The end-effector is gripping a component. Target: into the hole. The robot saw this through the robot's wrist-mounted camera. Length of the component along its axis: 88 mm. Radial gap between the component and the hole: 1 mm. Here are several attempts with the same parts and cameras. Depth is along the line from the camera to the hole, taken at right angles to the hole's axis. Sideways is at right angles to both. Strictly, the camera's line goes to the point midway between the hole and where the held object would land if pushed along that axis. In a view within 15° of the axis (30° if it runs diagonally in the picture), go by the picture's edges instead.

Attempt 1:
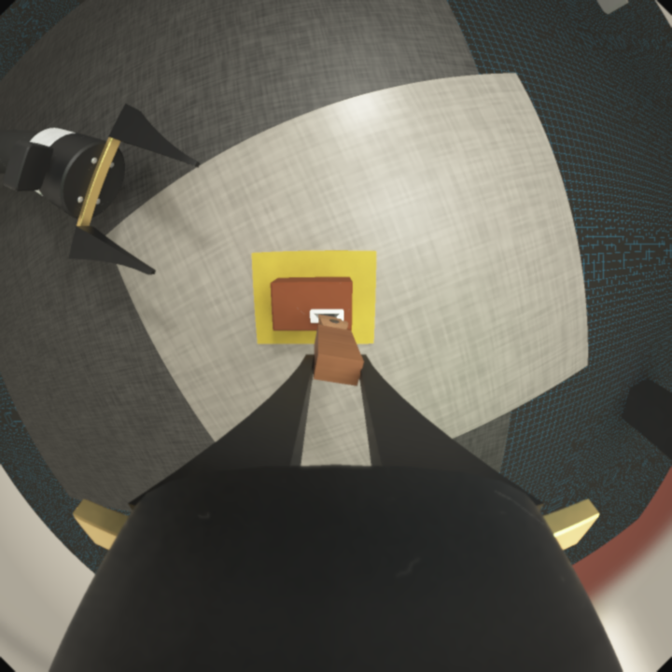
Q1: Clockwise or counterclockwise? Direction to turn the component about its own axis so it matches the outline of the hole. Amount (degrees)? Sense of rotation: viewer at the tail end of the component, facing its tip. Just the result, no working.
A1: counterclockwise, 12°

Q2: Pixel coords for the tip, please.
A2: [329, 318]

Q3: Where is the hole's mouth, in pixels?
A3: [326, 316]

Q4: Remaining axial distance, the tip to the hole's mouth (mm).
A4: Can't tell exactly from nearly end-on: about 3 to 26 mm. A look from the side would help.

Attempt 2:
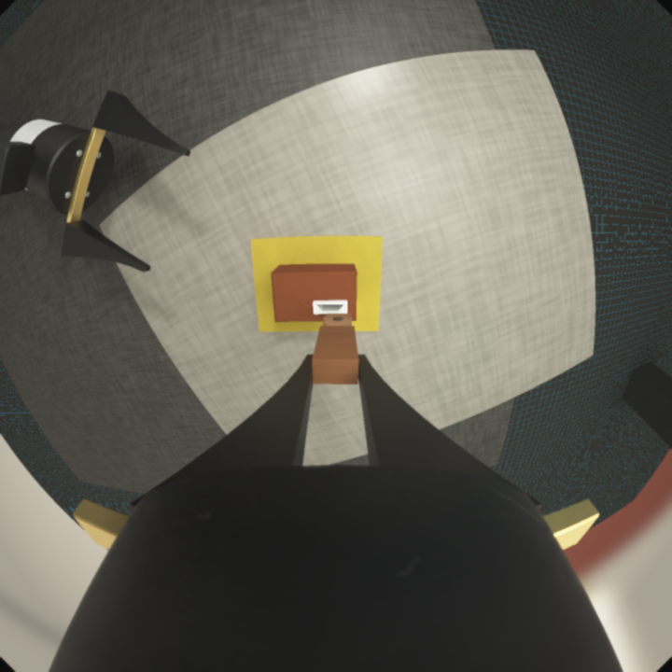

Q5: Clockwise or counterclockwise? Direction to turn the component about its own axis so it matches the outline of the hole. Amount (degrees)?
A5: 0°

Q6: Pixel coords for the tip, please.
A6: [338, 315]

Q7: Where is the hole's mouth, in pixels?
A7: [330, 307]

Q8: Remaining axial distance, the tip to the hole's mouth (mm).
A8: 11 mm

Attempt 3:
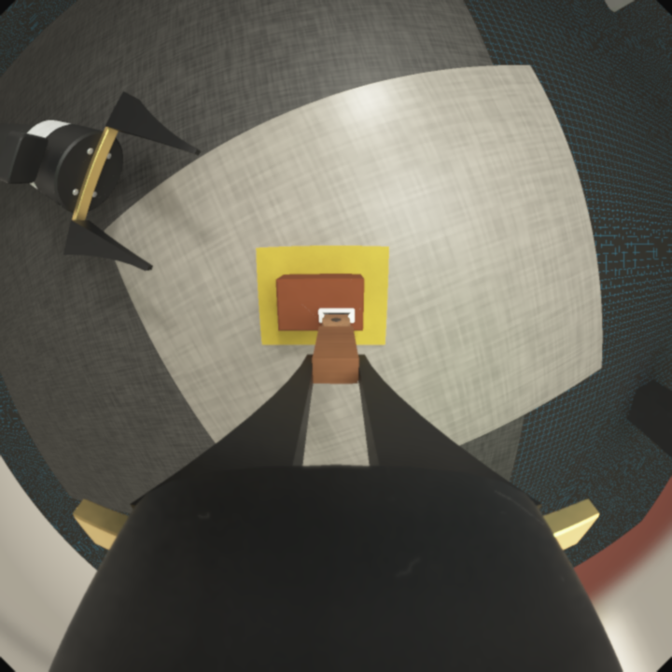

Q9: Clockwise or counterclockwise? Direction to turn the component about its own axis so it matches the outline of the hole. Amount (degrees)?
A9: 0°

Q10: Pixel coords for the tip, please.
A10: [336, 316]

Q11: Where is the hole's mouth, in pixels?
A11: [336, 315]

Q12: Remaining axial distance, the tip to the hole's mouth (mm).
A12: Can't tell exactly from nearly end-on: about 0 to 11 mm. A look from the side would help.

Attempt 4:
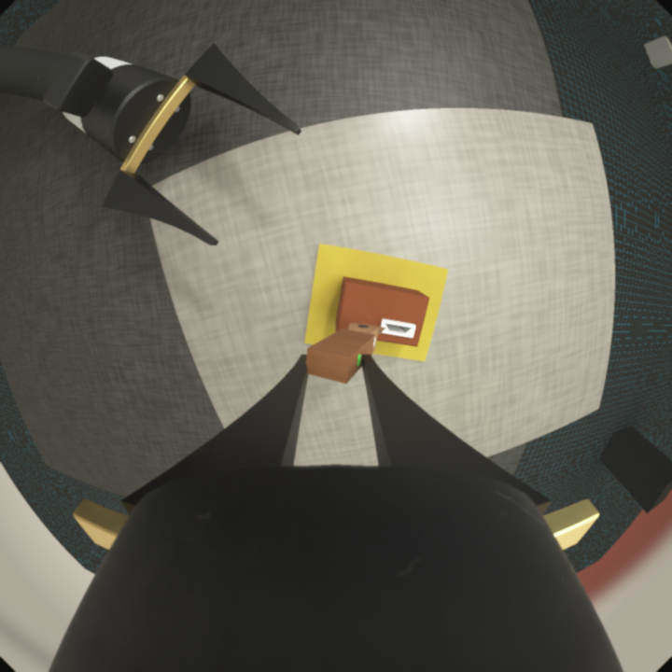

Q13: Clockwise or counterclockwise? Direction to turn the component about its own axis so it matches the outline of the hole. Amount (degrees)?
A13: clockwise, 4°

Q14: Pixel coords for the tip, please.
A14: [374, 327]

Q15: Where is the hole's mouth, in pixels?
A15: [398, 328]

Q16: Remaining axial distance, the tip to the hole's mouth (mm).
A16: 3 mm
